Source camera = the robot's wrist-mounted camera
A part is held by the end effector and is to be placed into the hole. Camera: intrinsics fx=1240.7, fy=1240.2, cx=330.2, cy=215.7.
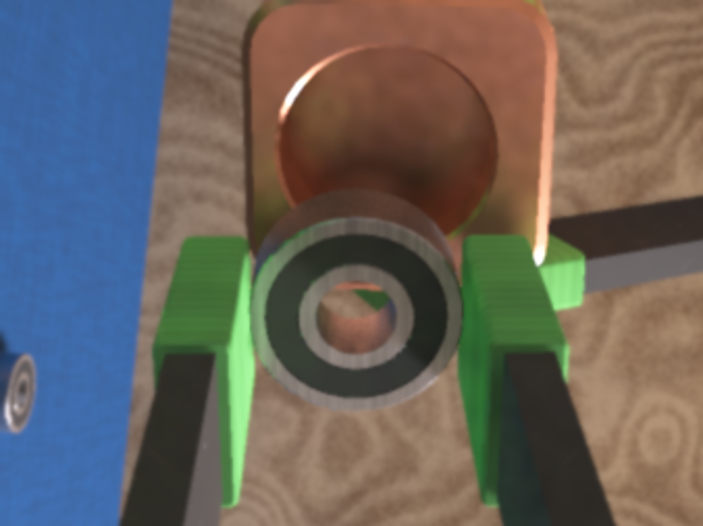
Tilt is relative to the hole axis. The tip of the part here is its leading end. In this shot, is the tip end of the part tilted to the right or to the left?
It's tilted to the left.
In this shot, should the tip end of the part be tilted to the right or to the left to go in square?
It should be tilted to the right.
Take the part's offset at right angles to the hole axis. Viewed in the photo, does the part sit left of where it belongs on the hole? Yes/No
Yes
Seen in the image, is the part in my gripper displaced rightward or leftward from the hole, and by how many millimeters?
Leftward, 0.7 mm
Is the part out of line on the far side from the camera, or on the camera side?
On the far side from the camera, 19.9 mm.
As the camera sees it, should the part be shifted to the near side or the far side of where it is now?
the near side
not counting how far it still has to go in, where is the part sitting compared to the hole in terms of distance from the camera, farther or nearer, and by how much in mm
farther, 19.9 mm
